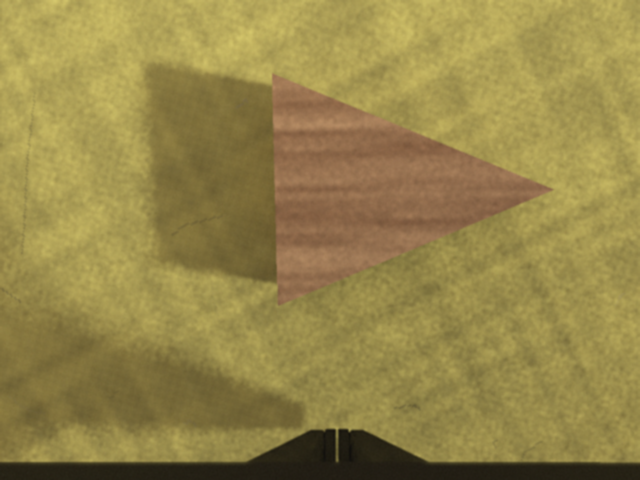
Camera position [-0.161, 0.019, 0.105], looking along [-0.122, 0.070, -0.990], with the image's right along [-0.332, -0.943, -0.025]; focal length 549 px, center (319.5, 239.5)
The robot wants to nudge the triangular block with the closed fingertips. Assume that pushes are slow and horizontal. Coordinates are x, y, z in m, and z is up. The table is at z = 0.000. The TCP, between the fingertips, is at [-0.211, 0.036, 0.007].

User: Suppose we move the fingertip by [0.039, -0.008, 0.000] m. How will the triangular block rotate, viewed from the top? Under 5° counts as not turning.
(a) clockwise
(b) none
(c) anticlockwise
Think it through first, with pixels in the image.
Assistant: The push goes from [337, 441] to [309, 236].
In the image, it goes mostly up.
The center of mass is at [364, 189].
The push's line passes left of the center of mass.
Pushing up, left of the center of mass, turns it clockwise.
Answer: a
